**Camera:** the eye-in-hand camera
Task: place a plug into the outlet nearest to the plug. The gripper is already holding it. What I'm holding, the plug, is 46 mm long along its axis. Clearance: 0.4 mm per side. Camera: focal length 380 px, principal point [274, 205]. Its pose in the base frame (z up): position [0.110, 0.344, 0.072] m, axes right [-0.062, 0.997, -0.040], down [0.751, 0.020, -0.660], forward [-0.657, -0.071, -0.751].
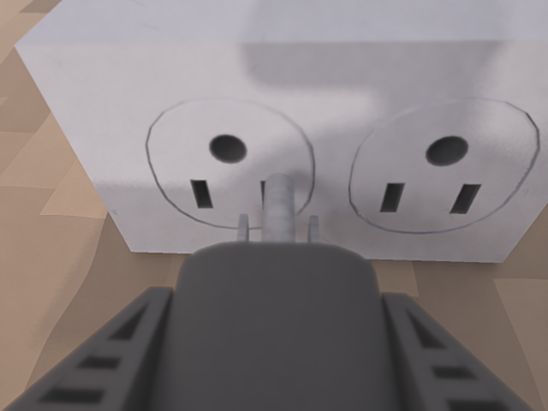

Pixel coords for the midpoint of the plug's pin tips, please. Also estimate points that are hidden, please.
[279, 205]

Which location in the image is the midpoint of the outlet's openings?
[232, 175]

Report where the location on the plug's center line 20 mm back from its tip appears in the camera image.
[276, 309]

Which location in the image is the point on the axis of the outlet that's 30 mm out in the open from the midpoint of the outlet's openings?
[199, 345]

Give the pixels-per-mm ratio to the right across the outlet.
5.7

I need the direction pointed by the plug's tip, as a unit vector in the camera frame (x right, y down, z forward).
[0.03, -0.73, 0.68]

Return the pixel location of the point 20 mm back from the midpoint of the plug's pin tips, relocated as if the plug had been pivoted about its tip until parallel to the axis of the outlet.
[271, 311]

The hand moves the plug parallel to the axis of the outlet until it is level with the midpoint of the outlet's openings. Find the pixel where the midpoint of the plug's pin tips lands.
[279, 194]

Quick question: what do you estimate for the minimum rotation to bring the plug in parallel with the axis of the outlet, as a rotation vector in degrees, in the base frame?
[0, 2, -2]

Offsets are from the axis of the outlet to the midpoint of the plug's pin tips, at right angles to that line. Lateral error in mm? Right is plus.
8.8 mm

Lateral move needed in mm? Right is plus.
-8.8 mm

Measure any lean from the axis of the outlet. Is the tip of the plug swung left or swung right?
It's swung left.

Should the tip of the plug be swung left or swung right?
It should be swung right.

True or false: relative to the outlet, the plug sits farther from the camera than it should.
True

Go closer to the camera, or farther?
Closer.

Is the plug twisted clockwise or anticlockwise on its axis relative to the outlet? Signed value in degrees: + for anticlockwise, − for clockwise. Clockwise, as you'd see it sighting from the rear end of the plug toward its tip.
-3

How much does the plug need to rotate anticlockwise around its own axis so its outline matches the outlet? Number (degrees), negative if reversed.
3

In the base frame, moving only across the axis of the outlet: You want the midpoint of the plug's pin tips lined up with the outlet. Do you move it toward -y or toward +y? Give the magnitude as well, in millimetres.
8.2 mm -y

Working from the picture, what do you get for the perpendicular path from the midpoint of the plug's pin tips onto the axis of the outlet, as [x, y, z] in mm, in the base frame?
[0.0, -8.2, 4.6]

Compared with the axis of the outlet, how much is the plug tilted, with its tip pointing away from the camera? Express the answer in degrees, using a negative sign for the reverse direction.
2

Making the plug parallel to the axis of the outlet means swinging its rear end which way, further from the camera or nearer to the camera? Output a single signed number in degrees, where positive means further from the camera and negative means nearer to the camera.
2
